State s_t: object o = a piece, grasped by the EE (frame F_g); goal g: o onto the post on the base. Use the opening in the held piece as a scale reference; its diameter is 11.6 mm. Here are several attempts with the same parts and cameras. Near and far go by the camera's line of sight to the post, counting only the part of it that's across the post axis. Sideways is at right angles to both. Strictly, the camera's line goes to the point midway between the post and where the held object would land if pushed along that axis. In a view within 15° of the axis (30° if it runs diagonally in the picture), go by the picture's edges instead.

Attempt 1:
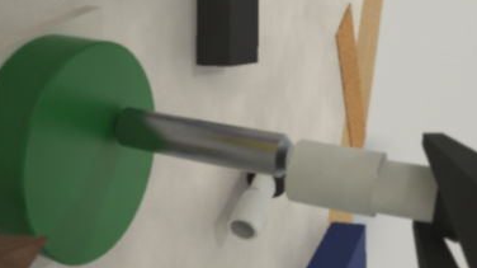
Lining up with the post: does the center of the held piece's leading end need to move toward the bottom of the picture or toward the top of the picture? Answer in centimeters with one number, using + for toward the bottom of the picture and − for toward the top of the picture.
-0.29
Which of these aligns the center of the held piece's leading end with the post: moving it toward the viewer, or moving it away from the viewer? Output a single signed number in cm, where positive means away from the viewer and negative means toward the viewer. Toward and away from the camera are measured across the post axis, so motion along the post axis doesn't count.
0.27
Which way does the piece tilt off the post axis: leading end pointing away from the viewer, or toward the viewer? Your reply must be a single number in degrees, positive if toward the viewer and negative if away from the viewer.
-3
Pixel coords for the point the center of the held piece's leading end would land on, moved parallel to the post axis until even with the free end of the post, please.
(285, 168)

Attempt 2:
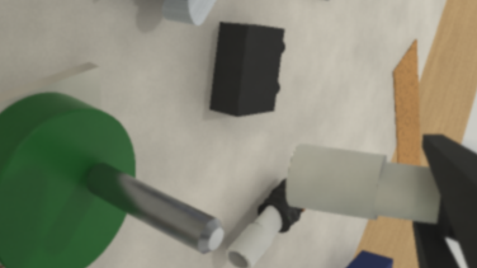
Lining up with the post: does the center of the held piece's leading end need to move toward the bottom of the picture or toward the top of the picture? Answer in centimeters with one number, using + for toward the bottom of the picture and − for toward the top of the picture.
2.29
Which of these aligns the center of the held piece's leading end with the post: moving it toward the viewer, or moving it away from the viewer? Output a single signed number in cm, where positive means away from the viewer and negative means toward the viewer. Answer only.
1.81
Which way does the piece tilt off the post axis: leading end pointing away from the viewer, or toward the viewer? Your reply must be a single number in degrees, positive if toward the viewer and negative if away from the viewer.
7
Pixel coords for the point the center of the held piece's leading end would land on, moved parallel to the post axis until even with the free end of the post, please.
(220, 145)

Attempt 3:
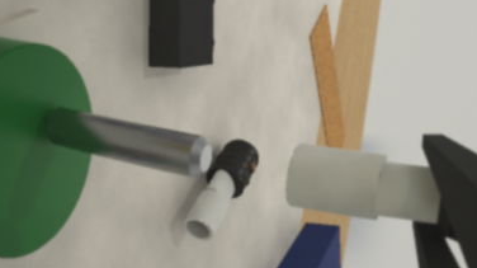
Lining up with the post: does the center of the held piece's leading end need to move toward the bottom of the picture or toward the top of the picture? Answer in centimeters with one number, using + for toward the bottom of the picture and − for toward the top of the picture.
0.00
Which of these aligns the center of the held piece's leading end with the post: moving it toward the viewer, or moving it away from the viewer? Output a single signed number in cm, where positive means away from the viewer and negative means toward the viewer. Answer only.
0.00
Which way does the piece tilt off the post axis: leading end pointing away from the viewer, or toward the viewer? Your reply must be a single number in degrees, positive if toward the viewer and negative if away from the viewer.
0
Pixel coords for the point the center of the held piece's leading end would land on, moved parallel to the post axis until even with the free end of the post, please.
(206, 158)
